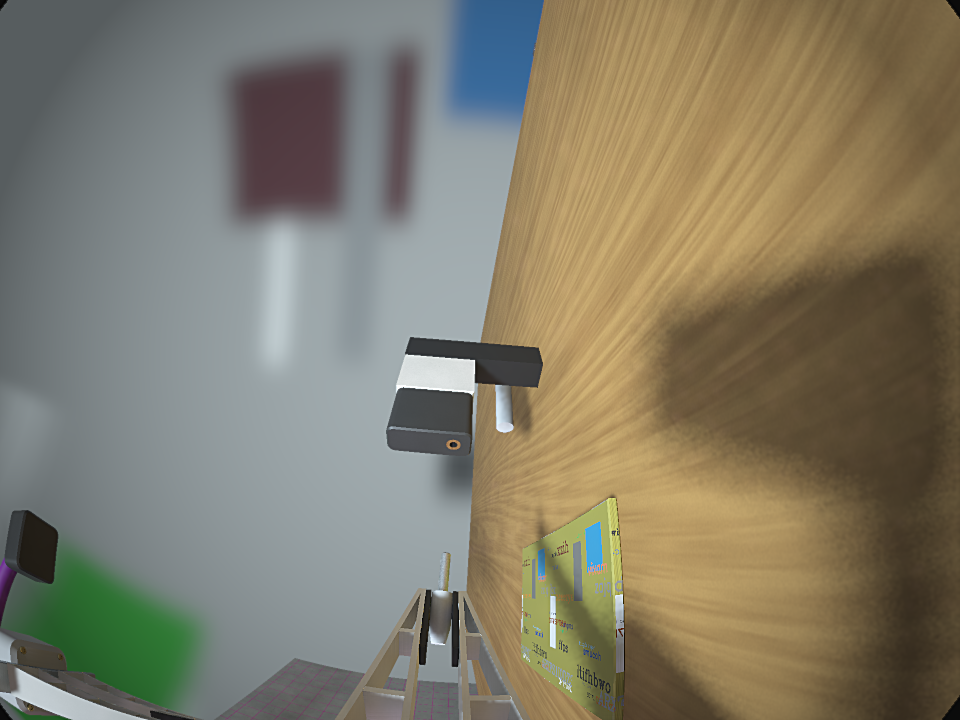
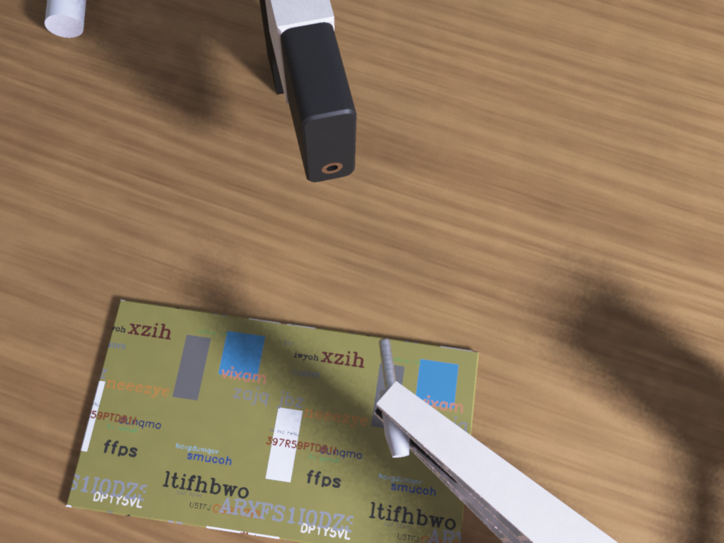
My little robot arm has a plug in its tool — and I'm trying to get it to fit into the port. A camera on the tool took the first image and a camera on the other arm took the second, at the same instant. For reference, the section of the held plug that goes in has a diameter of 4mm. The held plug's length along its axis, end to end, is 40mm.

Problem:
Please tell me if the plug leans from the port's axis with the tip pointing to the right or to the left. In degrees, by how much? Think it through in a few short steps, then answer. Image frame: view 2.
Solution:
Tip at (384, 339)
30 mm back along its center line: (396, 426)
If it were straight, that would be at (406, 425)
The difference has a component of 9.6 px to the left
At about 3.04 px/mm, that's 9.6 / 3.04 = 3.2 mm
Its rear end leans asin(3.2 / 30) = 6° that way, so its tip points to the right
Final answer: right, 6°
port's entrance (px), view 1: (453, 444)
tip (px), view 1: (446, 553)
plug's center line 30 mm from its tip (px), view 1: (440, 621)
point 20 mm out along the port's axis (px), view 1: (451, 472)
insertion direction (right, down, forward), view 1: [0.00, -0.53, 0.85]
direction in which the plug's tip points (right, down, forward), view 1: [0.04, -0.62, 0.78]
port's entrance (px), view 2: (332, 168)
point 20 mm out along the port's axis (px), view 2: (344, 216)
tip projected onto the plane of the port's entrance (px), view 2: (340, 166)
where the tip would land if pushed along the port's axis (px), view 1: (453, 440)
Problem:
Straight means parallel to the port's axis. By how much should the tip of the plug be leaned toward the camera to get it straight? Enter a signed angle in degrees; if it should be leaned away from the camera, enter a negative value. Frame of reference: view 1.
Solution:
-6°
